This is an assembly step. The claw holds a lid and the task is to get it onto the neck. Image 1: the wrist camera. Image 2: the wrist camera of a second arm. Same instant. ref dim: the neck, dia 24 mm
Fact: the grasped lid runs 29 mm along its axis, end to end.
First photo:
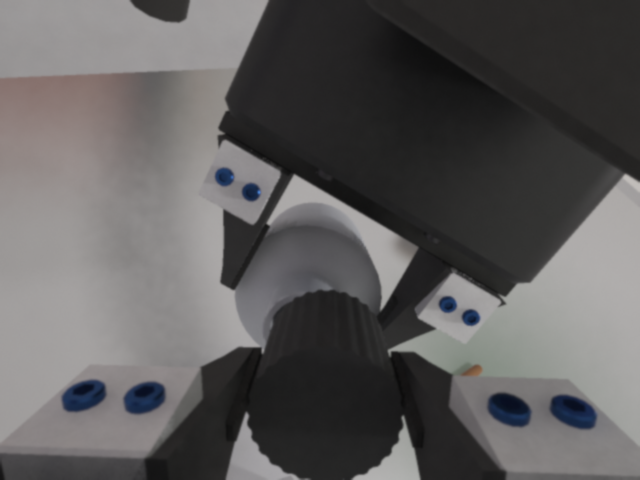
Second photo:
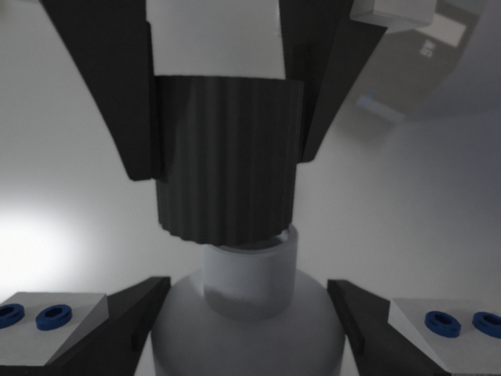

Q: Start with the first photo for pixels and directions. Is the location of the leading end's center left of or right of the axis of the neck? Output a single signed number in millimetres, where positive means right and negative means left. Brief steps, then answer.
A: Leading end at (326, 342), neck at (304, 331)
Gap along the axis ≈ 5.6 mm
Pushed straight on, it lands at (326, 332)
Its miss has a component of 22.0 px right
Scale that way ≈ 3.53 px/mm
Offset = 22.0 / 3.53 = 6.2 mm
So: +6.2
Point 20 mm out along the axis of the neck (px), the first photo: (299, 372)
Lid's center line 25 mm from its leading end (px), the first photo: (325, 404)
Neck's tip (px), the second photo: (249, 229)
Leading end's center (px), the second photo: (226, 213)
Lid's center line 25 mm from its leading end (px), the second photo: (227, 100)
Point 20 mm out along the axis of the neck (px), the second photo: (251, 149)
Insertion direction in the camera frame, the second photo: [-0.02, 0.95, 0.32]
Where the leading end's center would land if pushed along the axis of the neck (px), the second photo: (226, 234)
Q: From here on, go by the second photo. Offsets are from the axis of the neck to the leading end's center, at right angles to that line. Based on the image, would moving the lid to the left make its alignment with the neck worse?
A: Yes
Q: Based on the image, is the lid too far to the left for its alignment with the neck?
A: Yes
